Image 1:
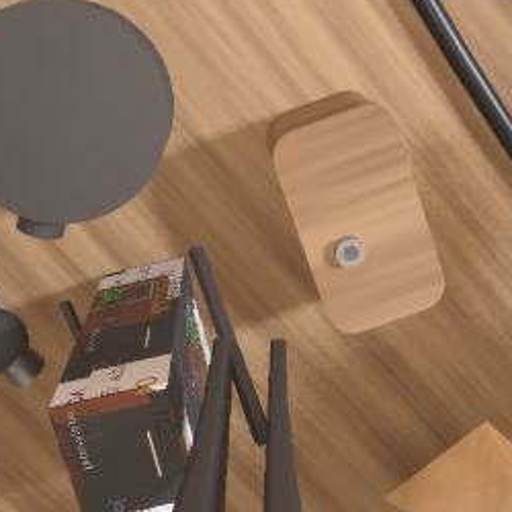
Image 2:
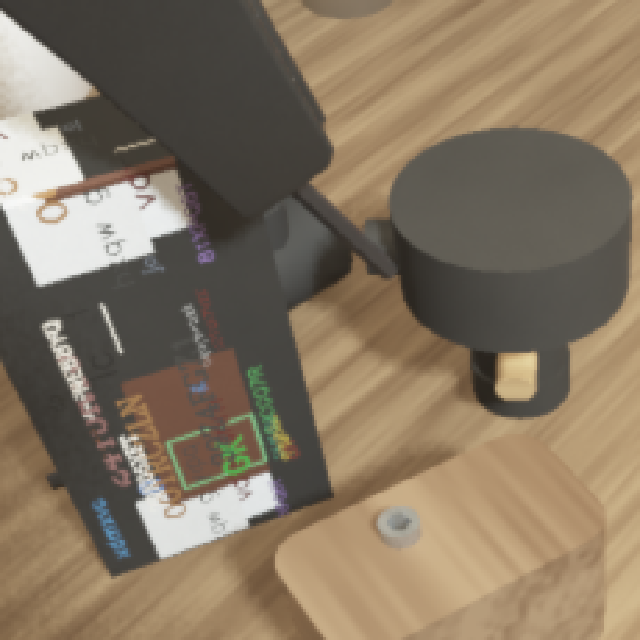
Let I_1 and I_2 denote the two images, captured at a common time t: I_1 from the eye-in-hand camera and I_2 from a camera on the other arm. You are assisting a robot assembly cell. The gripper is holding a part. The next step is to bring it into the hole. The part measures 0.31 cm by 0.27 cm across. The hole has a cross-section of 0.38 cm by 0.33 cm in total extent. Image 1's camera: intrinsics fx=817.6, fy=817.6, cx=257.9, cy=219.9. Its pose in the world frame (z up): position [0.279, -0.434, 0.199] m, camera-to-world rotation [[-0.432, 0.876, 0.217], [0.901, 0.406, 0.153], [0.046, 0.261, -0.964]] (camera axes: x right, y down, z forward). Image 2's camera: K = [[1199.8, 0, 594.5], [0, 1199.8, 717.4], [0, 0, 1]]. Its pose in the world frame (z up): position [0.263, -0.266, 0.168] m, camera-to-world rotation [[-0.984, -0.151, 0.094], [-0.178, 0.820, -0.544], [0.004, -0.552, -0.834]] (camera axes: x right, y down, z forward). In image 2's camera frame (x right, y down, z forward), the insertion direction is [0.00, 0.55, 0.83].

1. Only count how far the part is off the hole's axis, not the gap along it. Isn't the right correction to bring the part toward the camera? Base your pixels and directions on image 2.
Yes

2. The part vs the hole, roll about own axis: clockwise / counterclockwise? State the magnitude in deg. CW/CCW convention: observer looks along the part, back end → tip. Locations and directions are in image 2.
Can't tell exactly from this view: somewhere between 38 degrees clockwise and 3 degrees clockwise. A closer look or another angle would help.

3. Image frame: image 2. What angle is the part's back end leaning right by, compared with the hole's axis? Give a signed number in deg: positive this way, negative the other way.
-27

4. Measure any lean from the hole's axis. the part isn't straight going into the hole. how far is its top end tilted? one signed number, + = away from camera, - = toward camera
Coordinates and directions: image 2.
-19°

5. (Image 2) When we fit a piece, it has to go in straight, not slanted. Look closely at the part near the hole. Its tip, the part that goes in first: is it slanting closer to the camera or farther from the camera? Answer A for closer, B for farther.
B

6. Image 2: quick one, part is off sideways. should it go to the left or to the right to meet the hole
to the left

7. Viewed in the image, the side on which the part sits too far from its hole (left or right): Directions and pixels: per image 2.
Right
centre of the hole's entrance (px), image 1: (350, 253)
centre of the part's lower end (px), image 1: (195, 250)
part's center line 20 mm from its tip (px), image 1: (224, 330)
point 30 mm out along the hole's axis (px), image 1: (376, 302)
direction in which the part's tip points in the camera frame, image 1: [-0.30, -0.67, 0.68]
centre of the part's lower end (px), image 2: (390, 272)
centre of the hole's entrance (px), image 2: (398, 521)
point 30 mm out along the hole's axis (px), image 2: (369, 366)
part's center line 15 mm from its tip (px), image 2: (335, 221)
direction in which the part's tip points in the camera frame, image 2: [0.38, 0.15, 0.91]
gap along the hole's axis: 20 mm
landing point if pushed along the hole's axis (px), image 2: (406, 373)
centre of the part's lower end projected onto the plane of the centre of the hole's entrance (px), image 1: (198, 222)
